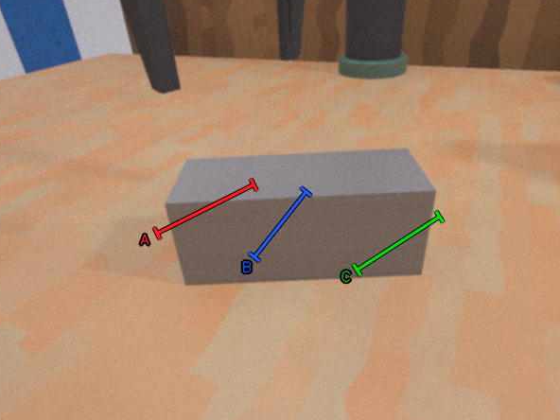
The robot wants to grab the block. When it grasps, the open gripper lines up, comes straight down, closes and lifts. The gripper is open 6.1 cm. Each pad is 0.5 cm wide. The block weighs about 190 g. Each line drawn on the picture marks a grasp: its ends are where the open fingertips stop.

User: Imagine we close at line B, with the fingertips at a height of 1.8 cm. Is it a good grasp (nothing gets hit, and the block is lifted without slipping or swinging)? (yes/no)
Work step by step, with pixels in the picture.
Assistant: Open fingertips: [254, 257] and [306, 191]
Way in: clear.
The fingers overlap it by 2.6 cm from their tips.
Width at the pads: 4.9 cm
Once gripped, the pads press on it about 25° from head-on.
Weight: about 190 g
Center of mass: [299, 214], 0.9 cm horizontally from the middle of where it's gripped
The pads can hold that.
Answer: yes
